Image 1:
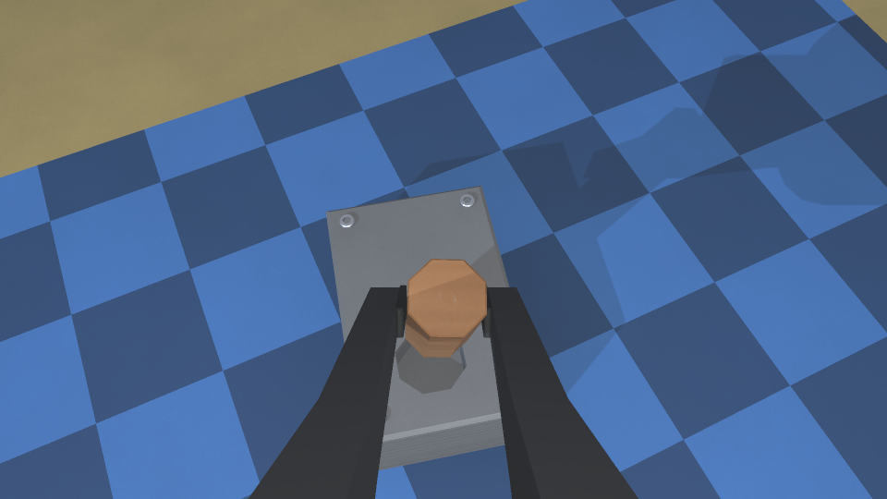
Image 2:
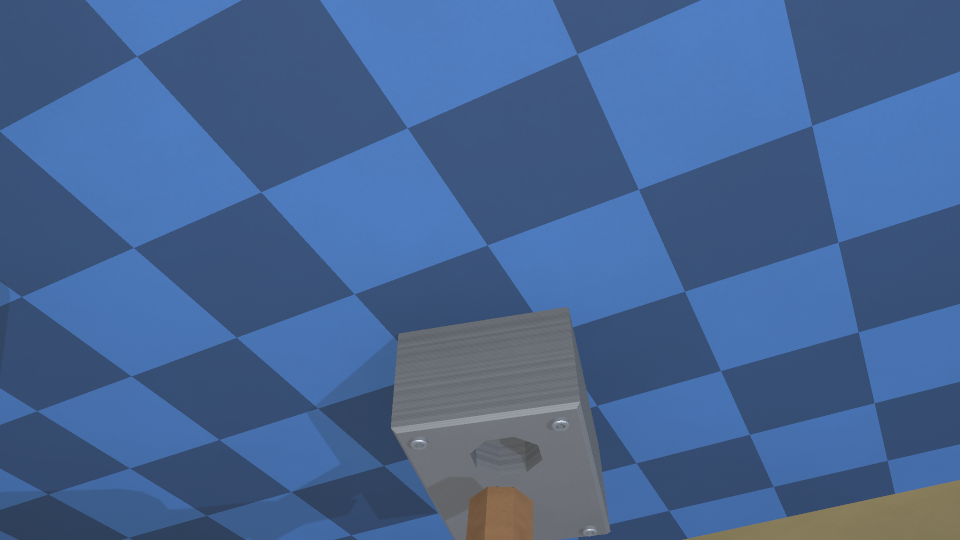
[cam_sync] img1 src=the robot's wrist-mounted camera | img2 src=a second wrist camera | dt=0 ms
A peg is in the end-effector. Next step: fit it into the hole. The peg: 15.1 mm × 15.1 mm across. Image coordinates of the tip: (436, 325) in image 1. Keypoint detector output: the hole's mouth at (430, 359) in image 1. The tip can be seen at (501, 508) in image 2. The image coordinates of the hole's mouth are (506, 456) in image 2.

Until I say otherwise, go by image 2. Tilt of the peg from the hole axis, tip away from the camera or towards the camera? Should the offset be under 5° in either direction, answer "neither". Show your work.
If it were straight, the peg would be seen about 63° from end-on
It's seen about 48° from end-on
Its tail end leans 63 - 48 = 15° towards the camera, so its tip points away from the camera
So: away

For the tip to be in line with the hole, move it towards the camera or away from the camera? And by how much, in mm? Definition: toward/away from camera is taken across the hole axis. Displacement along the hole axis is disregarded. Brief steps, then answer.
Image 2: tip at (501, 508), hole at (506, 456)
Image 1: tip at (436, 325), hole at (430, 359)
Let g be the gap along the axis, d the offset away from image 2's camera, and s the offset to the right in image 2
s ≈ -1.7 mm
In image 2 it looks 11.9 mm out along the axis: 0.86 g + 0.51 d = 11.9
In image 1 it looks 7.8 mm out along the axis: 0.35 g + 0.94 d + 0.04 s = 7.8
Solving: g = 11.4 mm, d = 4.1 mm
So: towards, 4.1 mm
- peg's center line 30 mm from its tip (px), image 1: (445, 302)
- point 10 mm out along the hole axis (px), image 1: (429, 344)
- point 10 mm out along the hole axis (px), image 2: (508, 494)
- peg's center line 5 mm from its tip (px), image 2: (500, 524)
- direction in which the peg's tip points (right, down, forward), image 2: [0.06, -0.52, 0.85]
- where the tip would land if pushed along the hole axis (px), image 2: (499, 465)
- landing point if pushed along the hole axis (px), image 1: (437, 343)

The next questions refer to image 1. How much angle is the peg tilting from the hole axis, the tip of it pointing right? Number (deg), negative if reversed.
-3

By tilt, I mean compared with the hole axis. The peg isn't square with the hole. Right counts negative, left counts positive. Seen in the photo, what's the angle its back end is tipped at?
-3°
